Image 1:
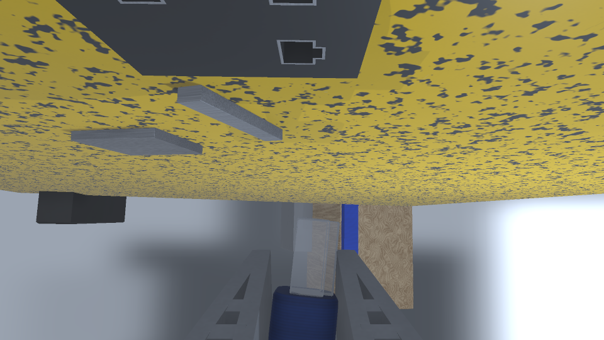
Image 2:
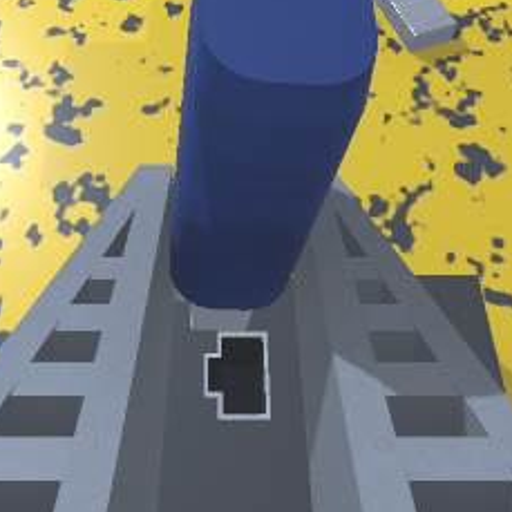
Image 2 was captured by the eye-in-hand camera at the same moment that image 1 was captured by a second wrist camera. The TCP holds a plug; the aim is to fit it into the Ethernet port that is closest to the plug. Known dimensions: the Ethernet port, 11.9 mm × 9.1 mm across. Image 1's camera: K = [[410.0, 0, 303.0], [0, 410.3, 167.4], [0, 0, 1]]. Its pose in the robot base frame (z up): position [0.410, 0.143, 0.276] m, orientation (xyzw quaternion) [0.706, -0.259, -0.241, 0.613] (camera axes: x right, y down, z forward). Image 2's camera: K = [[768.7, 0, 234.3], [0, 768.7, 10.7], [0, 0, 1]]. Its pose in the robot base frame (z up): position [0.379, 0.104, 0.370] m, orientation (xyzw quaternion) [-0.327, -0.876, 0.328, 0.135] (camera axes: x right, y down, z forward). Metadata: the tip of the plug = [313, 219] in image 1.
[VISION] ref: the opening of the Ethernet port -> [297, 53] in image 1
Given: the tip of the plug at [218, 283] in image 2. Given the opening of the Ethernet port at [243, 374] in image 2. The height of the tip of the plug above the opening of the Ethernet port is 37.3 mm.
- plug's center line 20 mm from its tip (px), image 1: [303, 317]
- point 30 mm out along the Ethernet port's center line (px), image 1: [293, 185]
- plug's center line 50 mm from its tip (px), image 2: [276, 44]
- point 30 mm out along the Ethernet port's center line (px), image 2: [250, 304]
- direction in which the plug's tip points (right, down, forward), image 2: [-0.10, 0.63, 0.77]
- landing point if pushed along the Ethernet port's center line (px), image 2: [216, 375]
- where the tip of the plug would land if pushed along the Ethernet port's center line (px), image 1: [316, 53]
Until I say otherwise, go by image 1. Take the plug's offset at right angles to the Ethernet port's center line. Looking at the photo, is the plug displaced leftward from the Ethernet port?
No
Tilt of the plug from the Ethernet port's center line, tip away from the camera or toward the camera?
away
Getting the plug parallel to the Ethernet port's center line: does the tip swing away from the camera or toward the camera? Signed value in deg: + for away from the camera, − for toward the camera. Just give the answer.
-2
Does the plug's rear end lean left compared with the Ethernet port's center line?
yes
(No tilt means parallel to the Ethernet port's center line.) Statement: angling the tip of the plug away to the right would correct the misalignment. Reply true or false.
false
